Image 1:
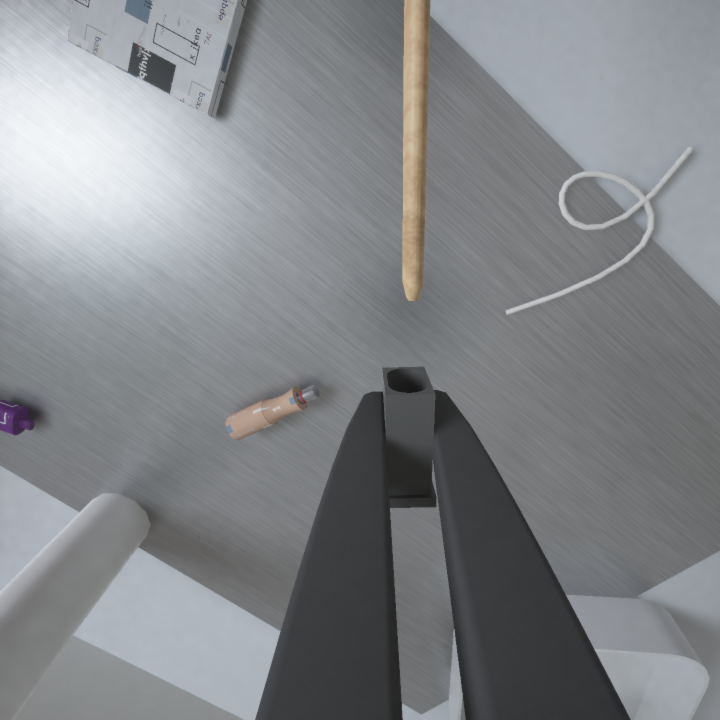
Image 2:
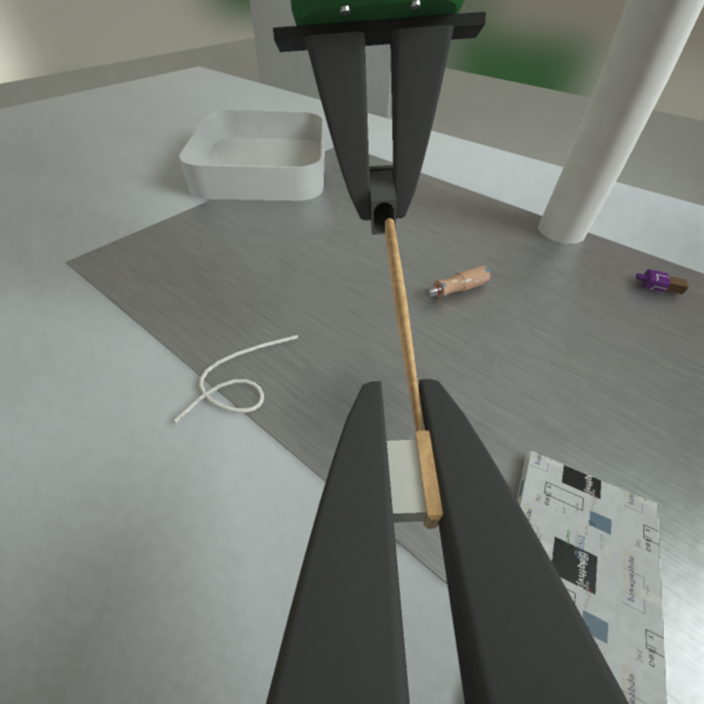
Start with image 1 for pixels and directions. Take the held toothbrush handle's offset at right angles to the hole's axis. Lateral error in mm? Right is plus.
1.3 mm
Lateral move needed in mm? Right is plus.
-1.3 mm
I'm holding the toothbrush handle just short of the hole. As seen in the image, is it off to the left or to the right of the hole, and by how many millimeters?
To the right, 1.3 mm
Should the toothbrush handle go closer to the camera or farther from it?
Farther
